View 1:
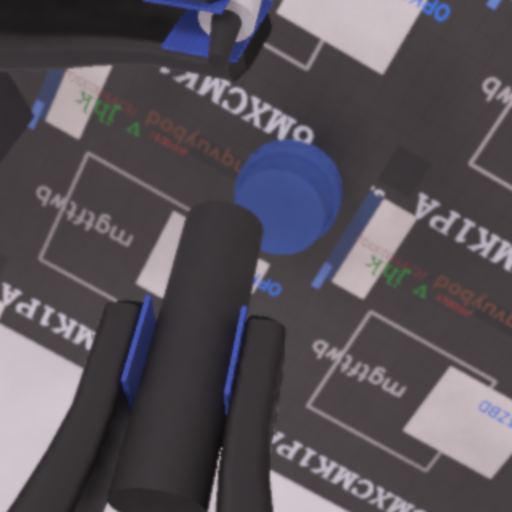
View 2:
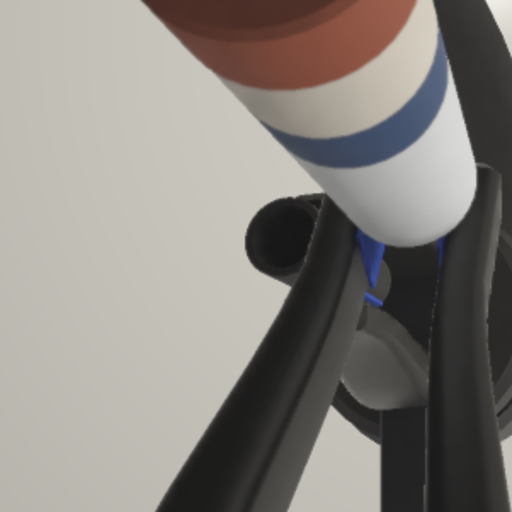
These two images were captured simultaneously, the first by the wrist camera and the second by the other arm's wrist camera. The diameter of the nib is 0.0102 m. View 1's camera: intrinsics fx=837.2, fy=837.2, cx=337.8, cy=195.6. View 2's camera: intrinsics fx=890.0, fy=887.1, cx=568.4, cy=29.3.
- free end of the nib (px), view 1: (217, 61)
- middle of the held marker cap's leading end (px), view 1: (224, 225)
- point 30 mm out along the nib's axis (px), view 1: (181, 217)
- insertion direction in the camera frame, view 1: [0.08, -0.80, 0.59]
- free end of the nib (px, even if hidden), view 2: (430, 217)
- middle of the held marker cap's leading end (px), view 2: (283, 235)
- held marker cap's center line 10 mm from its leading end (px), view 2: (302, 247)
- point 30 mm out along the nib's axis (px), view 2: (448, 251)
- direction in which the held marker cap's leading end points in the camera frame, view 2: [-0.05, -0.42, -0.91]
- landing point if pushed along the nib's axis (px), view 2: (261, 219)
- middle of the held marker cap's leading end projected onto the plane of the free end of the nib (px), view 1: (236, 165)

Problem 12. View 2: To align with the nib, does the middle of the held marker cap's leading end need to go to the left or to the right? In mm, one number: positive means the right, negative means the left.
26

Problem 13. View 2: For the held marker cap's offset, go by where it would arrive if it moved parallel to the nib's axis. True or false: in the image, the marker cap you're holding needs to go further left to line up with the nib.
False

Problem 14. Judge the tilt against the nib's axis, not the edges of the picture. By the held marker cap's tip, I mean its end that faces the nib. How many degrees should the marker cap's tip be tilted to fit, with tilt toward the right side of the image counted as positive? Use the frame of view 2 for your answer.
4°

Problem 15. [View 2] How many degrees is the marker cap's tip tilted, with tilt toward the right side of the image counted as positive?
-4°

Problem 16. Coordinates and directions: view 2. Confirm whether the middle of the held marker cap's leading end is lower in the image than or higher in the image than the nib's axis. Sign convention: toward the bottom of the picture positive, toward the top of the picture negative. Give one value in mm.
1

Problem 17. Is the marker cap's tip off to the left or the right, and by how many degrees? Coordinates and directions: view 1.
The right, 2°

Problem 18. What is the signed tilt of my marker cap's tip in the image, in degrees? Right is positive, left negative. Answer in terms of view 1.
2°
